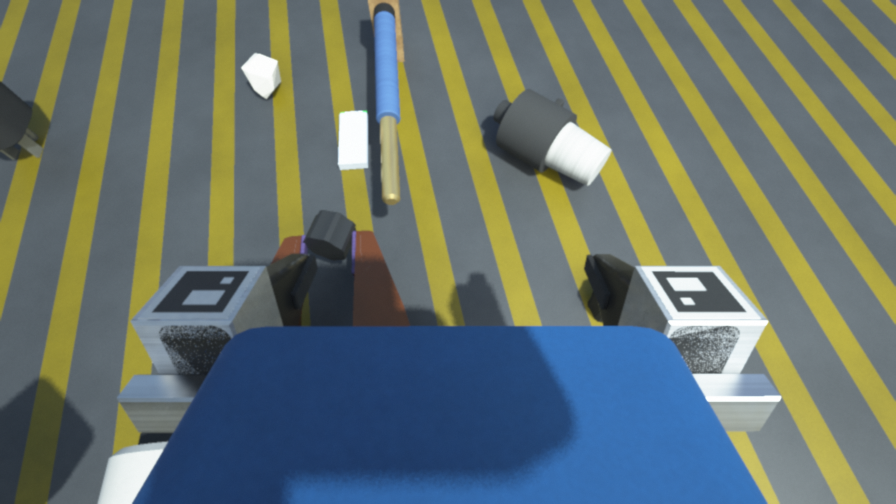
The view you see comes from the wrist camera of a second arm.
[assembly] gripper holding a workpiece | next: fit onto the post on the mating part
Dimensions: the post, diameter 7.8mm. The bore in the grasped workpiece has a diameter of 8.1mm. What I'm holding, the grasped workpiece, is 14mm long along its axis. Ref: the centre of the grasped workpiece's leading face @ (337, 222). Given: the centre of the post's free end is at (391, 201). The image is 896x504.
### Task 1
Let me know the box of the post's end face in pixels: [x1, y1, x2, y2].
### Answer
[385, 198, 397, 205]
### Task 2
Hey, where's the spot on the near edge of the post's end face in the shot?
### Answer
(391, 198)
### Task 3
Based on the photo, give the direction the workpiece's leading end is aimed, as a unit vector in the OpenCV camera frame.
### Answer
[0.25, -0.86, 0.45]
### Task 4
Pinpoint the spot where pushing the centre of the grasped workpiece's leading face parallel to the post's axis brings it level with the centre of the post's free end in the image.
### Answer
(337, 214)
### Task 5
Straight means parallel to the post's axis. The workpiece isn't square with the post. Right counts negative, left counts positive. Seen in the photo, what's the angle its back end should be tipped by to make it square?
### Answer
-20°
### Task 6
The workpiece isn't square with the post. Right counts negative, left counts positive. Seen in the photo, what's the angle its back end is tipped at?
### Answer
20°
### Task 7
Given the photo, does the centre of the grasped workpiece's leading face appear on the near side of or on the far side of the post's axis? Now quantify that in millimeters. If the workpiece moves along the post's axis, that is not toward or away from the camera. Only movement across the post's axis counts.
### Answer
far side, 10.7 mm
